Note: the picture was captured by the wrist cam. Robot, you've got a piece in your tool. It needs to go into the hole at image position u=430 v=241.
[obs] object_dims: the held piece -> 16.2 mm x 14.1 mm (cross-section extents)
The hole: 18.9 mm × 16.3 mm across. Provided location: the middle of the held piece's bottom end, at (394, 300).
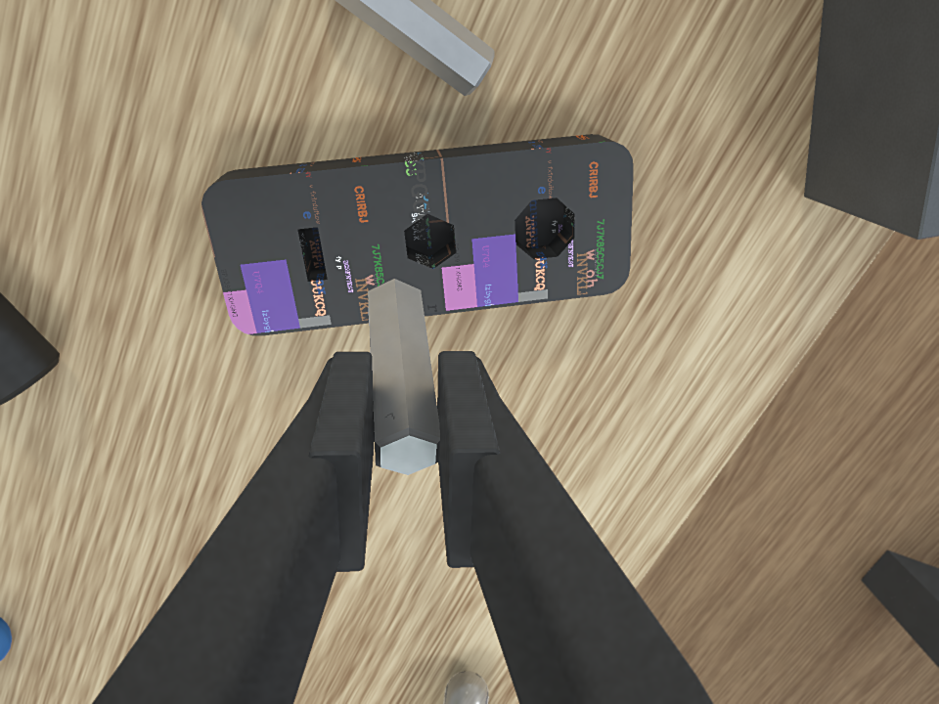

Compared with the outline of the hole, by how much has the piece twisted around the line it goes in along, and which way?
Clockwise, 7°.

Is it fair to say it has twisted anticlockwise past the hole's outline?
No

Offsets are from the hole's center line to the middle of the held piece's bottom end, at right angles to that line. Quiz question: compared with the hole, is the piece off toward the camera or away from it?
Away from it

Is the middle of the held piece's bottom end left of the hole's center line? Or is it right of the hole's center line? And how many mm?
Left, 13.3 mm

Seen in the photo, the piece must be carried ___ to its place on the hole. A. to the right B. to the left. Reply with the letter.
A

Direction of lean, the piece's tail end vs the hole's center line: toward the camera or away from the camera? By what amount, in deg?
Away, 18 degrees

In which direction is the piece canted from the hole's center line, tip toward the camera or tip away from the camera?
Toward

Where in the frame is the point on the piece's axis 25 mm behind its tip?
(400, 364)

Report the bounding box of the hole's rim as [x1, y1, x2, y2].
[404, 215, 456, 267]

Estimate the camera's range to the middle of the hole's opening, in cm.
21.9 cm

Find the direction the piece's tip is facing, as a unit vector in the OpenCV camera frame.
[-0.14, -0.68, 0.72]

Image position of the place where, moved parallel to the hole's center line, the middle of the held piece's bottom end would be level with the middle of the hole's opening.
(391, 254)
